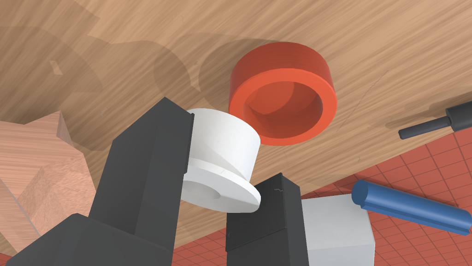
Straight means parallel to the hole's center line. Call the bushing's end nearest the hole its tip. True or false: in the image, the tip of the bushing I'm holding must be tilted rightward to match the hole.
False
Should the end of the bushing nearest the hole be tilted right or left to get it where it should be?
left
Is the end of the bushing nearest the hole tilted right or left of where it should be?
right
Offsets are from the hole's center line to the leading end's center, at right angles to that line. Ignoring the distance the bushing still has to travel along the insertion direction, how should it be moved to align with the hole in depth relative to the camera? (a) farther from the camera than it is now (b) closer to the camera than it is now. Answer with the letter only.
a
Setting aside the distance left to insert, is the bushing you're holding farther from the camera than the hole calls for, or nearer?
Nearer
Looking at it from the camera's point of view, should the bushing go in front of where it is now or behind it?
behind
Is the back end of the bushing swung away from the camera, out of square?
Yes
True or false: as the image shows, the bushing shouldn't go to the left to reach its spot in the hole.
True
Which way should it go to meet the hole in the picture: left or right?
Right
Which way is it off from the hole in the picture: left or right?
Left
